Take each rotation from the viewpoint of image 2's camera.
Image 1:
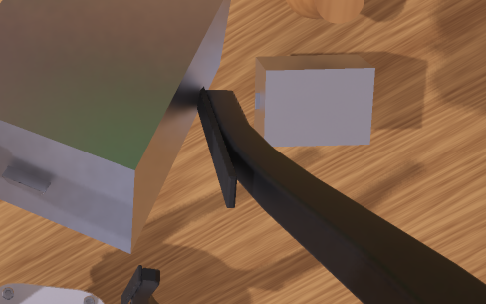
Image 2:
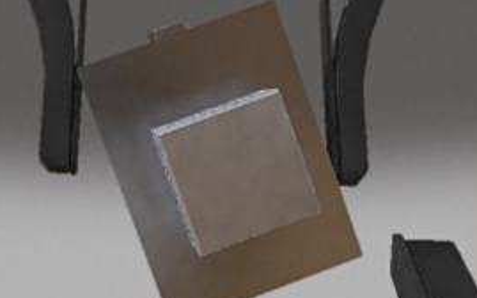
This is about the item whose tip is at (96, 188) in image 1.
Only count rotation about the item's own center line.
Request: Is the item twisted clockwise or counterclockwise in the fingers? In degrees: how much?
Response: counterclockwise, 23°

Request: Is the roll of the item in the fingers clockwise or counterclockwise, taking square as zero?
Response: counterclockwise
